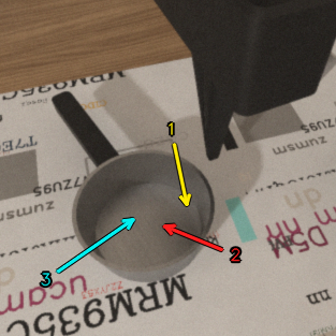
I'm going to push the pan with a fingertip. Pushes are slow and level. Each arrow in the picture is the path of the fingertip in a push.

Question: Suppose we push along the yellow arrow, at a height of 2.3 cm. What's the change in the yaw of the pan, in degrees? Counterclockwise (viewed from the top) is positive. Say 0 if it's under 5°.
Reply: -34
